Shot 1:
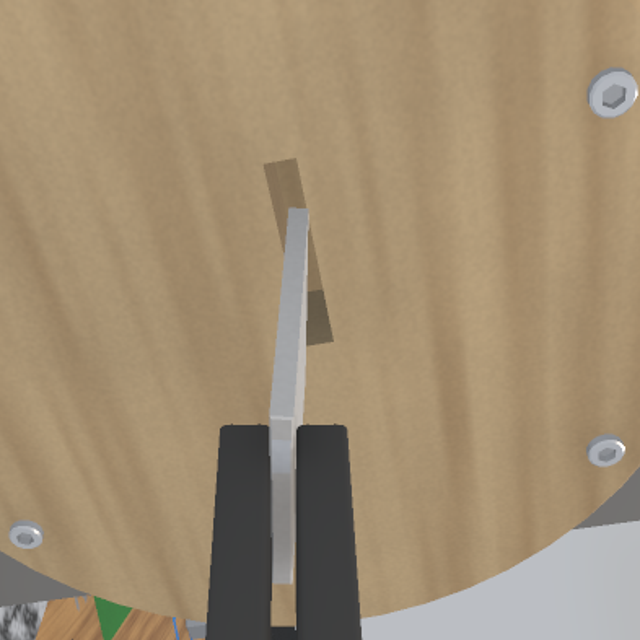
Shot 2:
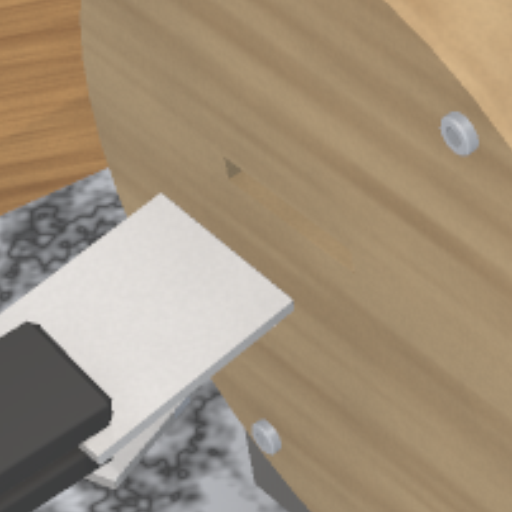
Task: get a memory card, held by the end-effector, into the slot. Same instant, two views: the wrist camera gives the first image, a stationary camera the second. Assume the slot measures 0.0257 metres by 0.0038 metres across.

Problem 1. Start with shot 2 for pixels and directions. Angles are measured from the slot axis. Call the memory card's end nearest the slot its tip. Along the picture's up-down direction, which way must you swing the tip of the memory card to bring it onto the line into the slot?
Downward

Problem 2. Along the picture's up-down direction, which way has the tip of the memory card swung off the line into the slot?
Upward

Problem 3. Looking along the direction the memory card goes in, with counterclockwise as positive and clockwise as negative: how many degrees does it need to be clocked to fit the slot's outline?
11°

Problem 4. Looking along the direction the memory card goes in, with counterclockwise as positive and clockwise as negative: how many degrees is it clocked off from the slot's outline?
-11°

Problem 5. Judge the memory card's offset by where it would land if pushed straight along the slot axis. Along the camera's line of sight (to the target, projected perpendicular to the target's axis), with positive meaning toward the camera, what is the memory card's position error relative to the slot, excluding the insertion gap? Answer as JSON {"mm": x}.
{"mm": -1}

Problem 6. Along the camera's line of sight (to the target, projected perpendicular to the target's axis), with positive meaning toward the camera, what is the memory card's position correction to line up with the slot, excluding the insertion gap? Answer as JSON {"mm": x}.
{"mm": 1}

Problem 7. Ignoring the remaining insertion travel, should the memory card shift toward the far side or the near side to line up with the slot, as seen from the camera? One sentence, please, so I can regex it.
It should shift toward the near side.
